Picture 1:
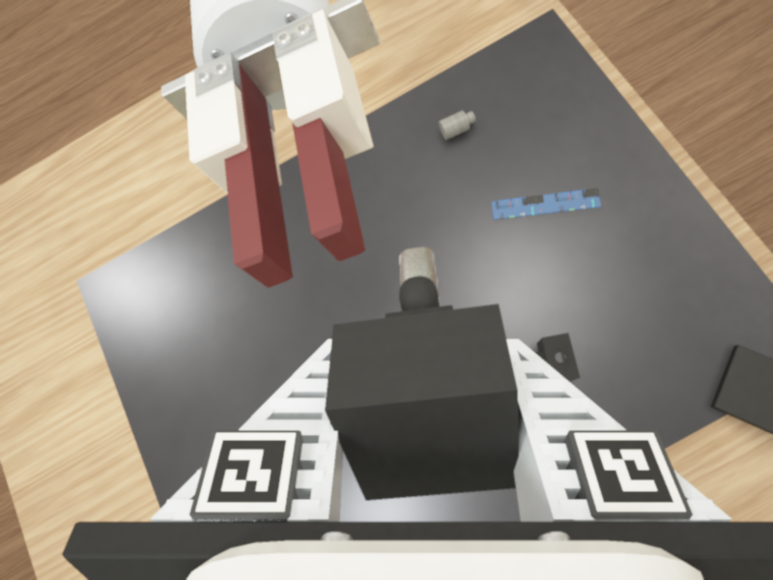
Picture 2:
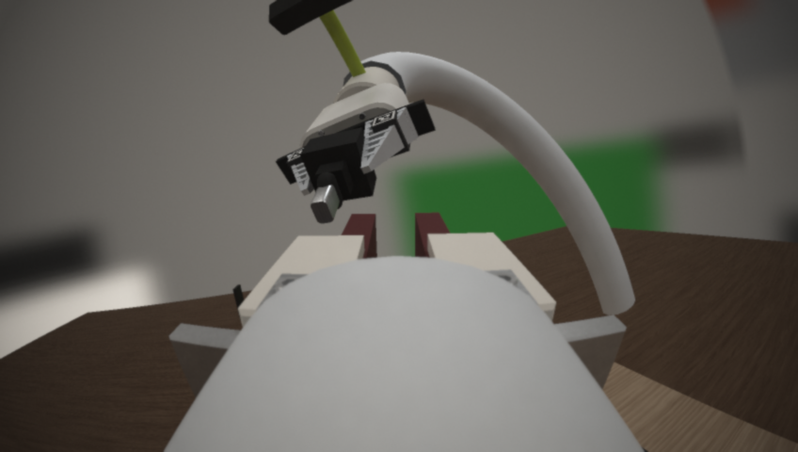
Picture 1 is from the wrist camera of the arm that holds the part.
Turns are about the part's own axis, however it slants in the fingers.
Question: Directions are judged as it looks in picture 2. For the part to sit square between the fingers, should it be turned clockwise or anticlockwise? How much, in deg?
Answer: anticlockwise, 10°
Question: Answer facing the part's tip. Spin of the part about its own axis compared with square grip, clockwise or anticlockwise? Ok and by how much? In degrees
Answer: clockwise, 10°
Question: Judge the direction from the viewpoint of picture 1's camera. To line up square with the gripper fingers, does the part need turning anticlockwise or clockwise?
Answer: clockwise
